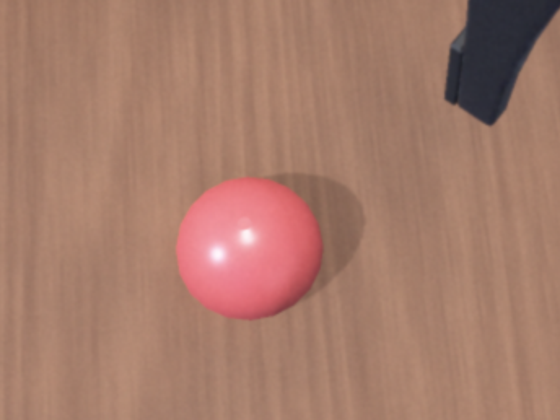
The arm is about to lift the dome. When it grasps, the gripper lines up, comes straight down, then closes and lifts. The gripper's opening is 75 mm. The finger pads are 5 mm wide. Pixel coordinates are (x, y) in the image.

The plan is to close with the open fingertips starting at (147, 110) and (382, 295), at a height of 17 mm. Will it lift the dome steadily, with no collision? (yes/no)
no
